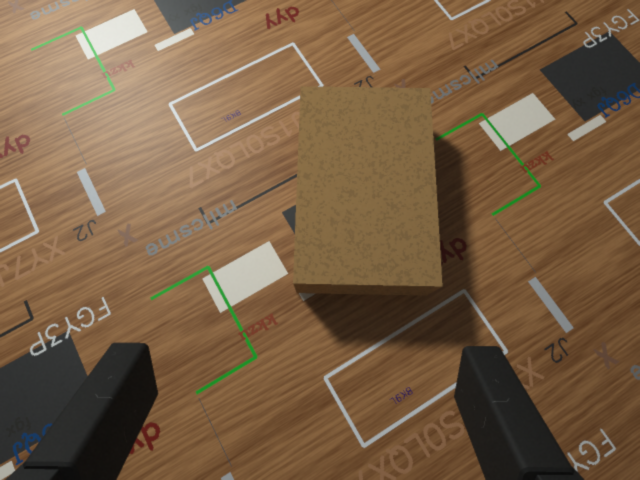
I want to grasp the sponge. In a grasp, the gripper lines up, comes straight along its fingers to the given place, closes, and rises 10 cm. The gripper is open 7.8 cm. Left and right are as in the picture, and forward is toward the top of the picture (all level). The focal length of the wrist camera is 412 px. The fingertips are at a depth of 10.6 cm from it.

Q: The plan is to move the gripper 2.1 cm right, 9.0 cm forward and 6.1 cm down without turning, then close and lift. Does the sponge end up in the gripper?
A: Yes

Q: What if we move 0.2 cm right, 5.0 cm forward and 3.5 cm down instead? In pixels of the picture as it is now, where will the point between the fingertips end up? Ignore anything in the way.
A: (316, 226)

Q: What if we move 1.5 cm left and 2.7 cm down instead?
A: (260, 368)

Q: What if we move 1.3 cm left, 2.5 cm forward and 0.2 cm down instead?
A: (259, 276)

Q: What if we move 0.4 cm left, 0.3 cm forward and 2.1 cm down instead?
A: (294, 358)

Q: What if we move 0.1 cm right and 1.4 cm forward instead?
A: (311, 316)

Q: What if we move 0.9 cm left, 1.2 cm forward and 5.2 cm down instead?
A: (288, 335)

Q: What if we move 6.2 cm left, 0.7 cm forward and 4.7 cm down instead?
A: (144, 348)
